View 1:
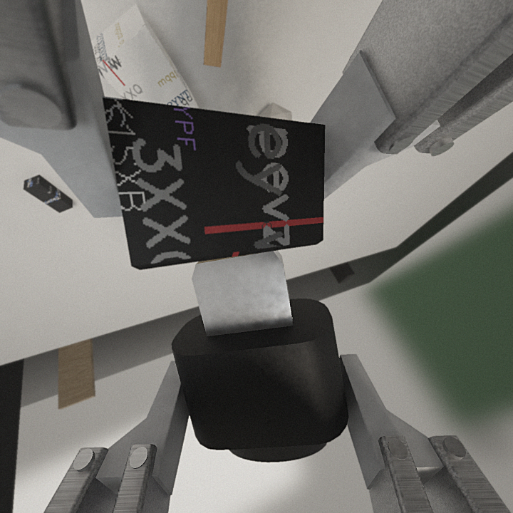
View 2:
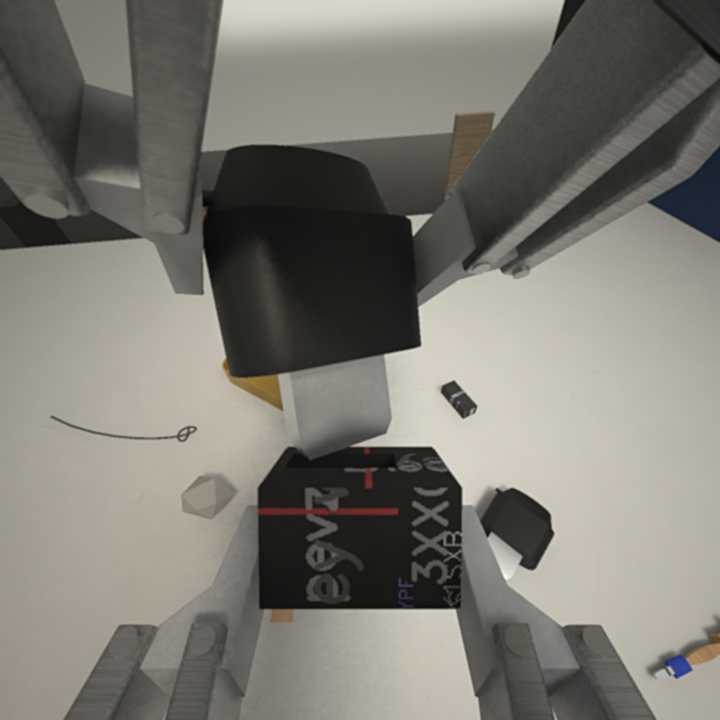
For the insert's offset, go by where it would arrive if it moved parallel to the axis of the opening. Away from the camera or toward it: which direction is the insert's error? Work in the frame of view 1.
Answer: Away from the camera.
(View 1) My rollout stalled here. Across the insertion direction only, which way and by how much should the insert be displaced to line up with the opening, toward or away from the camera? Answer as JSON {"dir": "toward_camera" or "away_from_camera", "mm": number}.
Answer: {"dir": "toward_camera", "mm": 5.2}
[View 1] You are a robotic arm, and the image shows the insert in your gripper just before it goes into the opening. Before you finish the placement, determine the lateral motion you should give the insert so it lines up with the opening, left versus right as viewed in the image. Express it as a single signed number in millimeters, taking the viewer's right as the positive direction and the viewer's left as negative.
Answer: +1.9 mm
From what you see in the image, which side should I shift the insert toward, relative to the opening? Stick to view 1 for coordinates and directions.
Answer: The right
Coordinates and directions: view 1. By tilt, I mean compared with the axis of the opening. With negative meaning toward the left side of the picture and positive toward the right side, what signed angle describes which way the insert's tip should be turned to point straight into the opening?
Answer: +8°
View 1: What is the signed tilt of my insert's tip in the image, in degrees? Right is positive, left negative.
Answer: -8°
